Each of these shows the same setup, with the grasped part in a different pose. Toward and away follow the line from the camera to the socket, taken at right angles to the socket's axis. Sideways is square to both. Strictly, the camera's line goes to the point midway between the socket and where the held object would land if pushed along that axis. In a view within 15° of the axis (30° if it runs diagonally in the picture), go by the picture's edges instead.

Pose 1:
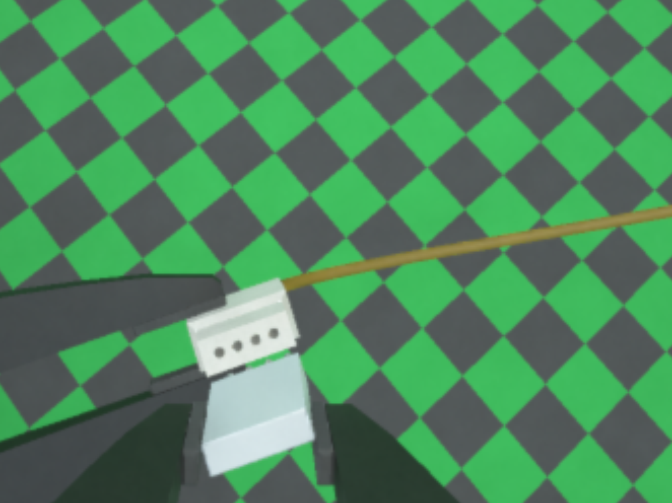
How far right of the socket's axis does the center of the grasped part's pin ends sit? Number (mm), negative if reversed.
1.6
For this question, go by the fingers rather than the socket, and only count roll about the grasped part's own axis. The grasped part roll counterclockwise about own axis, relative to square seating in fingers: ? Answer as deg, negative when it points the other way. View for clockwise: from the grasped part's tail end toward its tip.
19
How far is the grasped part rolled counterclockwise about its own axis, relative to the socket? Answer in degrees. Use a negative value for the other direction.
1
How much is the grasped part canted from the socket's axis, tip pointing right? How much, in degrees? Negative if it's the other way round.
5
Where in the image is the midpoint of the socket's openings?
(246, 343)
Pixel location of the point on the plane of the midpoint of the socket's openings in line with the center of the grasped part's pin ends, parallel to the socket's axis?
(255, 352)
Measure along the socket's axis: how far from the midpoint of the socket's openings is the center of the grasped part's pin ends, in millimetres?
Unclear when looking along the axis: about 0 to 11 mm. A look from the side would help.

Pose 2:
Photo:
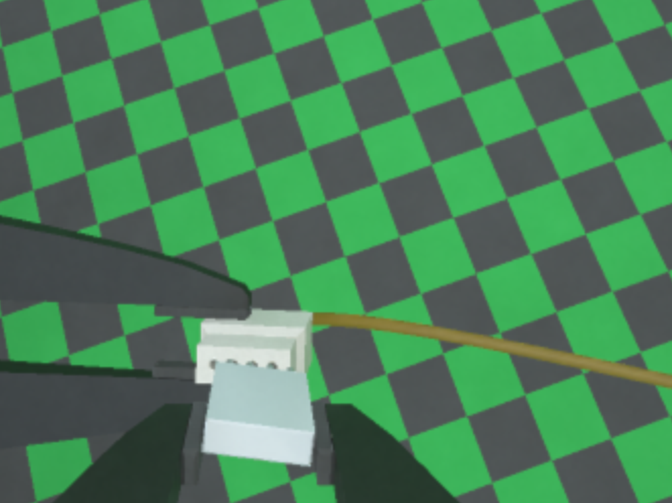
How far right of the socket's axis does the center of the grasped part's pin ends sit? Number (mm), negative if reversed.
2.5
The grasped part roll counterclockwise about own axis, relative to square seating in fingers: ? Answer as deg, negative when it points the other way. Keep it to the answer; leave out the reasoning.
-7
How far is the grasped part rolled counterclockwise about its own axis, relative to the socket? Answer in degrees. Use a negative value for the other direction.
-7
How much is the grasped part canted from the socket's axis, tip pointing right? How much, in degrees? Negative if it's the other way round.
-8
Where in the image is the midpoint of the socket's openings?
(243, 366)
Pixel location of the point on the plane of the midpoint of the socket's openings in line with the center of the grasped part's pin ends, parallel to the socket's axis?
(263, 358)
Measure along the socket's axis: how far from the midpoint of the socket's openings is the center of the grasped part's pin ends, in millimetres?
4.7 mm

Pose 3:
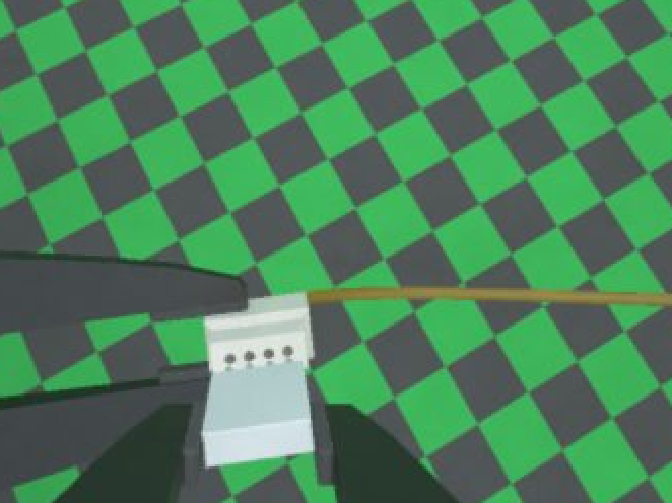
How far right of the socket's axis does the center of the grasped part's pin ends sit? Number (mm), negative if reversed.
0.1
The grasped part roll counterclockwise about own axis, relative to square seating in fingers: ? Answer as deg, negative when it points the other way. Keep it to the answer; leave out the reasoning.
8
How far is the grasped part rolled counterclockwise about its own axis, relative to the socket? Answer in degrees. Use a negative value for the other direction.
0
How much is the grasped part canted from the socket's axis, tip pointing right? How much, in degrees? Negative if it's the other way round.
0
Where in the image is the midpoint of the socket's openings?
(259, 355)
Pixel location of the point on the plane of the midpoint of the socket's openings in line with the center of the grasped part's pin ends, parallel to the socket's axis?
(259, 354)
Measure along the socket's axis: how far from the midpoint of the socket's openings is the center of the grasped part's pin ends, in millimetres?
6.3 mm

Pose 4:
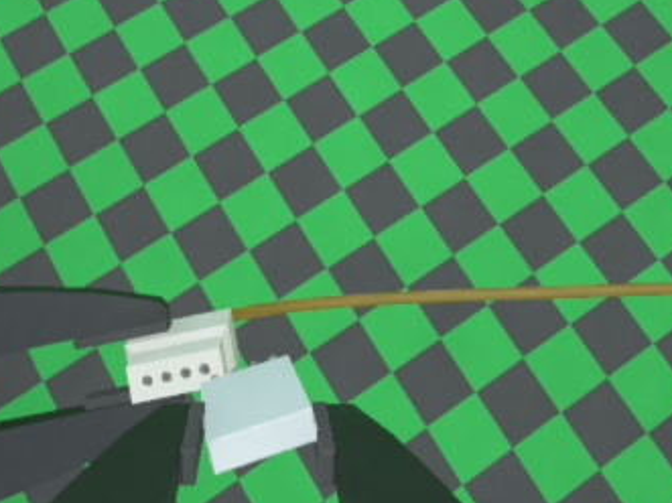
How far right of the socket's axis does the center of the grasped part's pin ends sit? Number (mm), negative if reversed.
11.6
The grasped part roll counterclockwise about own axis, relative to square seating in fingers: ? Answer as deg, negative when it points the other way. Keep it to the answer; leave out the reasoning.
16
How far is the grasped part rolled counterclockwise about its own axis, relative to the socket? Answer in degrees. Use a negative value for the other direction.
4
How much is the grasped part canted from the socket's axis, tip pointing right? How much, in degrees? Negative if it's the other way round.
-6
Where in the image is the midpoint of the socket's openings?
(175, 375)
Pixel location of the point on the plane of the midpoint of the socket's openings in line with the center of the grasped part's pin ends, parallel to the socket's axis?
(244, 356)
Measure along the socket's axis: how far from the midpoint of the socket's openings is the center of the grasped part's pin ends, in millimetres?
7.4 mm

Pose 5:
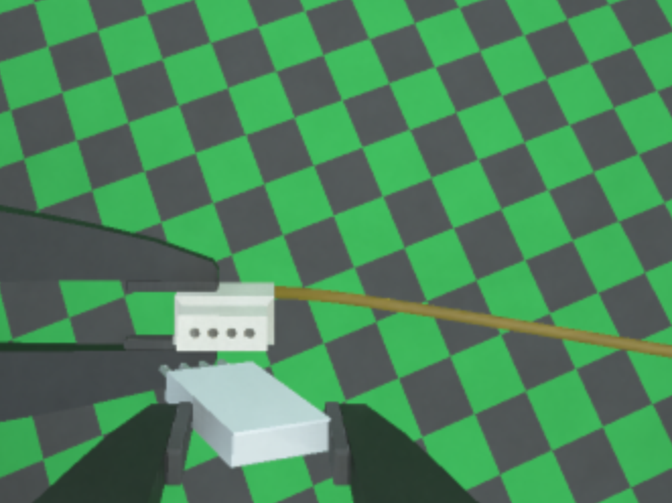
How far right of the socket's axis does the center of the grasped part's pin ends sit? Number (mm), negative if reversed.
-3.9
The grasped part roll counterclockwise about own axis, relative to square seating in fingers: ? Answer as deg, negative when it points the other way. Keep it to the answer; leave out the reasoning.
-2
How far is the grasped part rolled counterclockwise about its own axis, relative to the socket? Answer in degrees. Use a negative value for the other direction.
-2
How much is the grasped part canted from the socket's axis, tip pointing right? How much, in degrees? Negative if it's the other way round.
-26
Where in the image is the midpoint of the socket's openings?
(222, 333)
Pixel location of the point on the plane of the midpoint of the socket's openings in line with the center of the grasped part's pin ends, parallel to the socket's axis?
(200, 337)
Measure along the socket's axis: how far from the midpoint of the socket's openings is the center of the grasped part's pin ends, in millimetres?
Unclear when looking along the axis: about 1 to 20 mm. A look from the side would help.

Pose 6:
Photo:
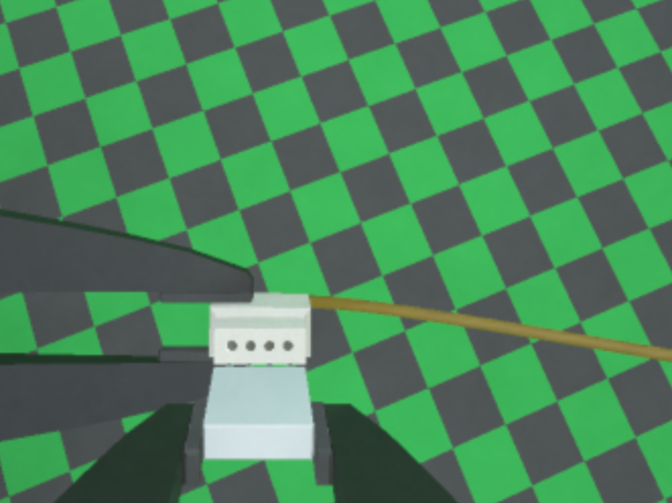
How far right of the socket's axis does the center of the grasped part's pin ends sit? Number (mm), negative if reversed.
0.0
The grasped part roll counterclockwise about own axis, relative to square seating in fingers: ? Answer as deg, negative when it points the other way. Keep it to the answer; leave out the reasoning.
0
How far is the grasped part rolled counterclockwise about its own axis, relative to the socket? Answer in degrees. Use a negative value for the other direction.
0
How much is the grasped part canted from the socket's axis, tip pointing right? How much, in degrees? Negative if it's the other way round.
0
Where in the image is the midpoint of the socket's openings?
(259, 346)
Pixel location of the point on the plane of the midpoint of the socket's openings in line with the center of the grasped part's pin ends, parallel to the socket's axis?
(259, 346)
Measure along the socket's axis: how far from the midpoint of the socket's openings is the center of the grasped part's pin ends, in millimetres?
12.6 mm
